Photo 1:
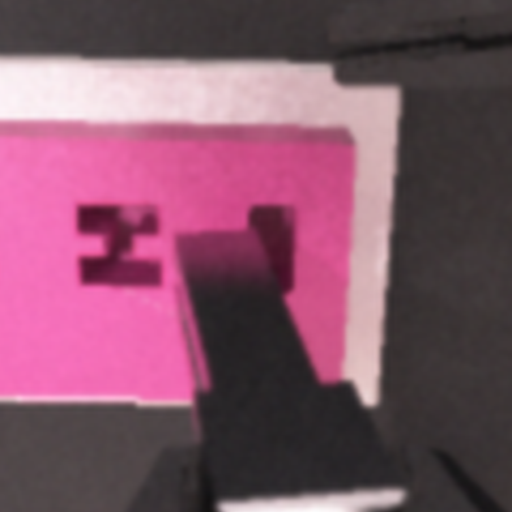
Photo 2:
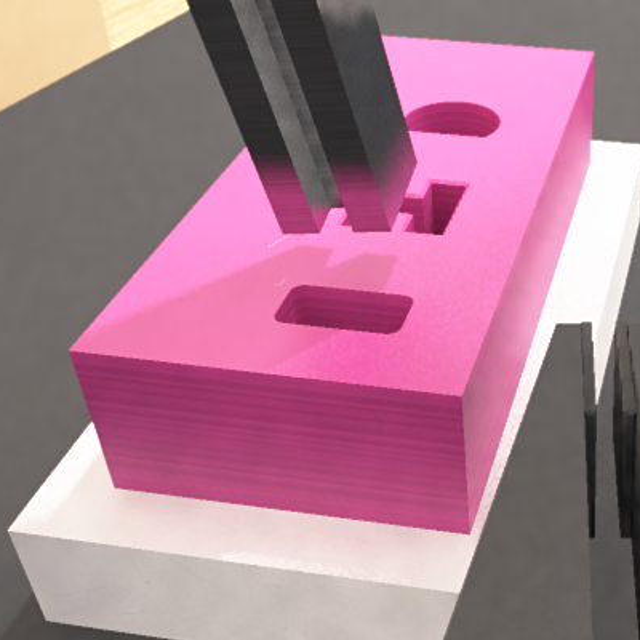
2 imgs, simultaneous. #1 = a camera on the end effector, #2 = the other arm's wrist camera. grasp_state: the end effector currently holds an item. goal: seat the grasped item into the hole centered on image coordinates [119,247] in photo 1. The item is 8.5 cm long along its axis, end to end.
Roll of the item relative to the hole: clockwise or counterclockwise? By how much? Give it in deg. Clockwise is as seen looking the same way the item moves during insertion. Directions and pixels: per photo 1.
Counterclockwise, 1.1°
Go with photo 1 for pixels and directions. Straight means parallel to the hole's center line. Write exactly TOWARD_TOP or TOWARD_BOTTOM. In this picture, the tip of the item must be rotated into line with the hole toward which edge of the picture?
TOWARD_BOTTOM
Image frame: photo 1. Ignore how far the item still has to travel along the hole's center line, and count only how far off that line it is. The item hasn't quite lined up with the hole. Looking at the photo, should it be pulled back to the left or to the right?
It should be pulled back to the left.
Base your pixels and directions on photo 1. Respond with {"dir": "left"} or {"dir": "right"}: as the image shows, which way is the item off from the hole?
{"dir": "right"}
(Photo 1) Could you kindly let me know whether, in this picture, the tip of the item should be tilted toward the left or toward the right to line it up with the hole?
The tip should be tilted toward the right.
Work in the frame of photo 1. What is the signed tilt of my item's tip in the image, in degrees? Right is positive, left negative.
-8.9°
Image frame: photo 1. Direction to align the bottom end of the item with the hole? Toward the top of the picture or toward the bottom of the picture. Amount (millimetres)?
Up, 1 mm
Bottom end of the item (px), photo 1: (214, 270)
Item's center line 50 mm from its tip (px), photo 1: (259, 414)
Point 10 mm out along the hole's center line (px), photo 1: (112, 261)
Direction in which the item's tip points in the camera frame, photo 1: [-0.16, -0.56, 0.81]
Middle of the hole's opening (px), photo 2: (405, 203)
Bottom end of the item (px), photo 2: (351, 197)
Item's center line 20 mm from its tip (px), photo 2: (302, 56)
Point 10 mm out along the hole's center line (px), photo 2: (399, 139)
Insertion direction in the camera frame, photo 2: [-0.01, 0.78, 0.62]
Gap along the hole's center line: 10 mm
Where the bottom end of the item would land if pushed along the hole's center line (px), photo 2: (360, 265)
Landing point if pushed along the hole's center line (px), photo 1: (216, 255)
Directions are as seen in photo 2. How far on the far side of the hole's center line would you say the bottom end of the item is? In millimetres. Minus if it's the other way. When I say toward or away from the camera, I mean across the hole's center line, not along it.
-16
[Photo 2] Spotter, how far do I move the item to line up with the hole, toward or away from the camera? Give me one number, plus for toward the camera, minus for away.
-16 mm
